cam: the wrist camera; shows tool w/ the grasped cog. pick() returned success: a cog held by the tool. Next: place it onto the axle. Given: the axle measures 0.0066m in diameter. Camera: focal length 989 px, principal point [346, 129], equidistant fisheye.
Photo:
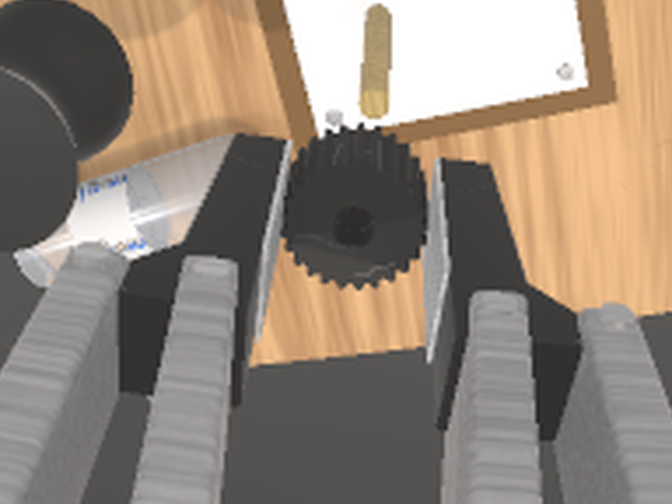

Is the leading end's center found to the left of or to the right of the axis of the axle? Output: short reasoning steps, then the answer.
Leading end at [357, 186], axle at [374, 105]
Gap along the axis ≈ 30.4 mm
Pushed straight on, it lands at [362, 117]
Its miss has a component of 11.5 px to the left
Scale that way ≈ 5.0 px/mm
Offset = 11.5 / 5.0 = 2.3 mm
Answer: left

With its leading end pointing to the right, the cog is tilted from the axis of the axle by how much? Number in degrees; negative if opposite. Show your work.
Leading end at [357, 186]
10 mm back along its center line: [354, 214]
If it were straight, that would be at [355, 214]
The difference has a component of 0.2 px to the left
At about 6.11 px/mm, that's 0.2 / 6.11 = 0.0 mm
Its tail end leans asin(0.0 / 10) = 0° that way
Answer: 0

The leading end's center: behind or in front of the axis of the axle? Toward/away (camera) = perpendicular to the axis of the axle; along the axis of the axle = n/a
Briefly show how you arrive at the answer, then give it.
Leading end at [357, 186], axle at [374, 105]
Gap along the axis ≈ 30.4 mm
Pushed straight on, it lands at [362, 117]
Its miss has a component of 12.4 px away from the viewer
Scale that way ≈ 4.6 px/mm
Offset = 12.4 / 4.6 = 2.7 mm
Answer: behind

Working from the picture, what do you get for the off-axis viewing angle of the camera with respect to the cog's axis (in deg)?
27°

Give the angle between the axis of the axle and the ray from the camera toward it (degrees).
22°

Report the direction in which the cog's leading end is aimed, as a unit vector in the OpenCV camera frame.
[0.05, -0.41, 0.91]

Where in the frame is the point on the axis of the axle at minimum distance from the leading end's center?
[371, 173]
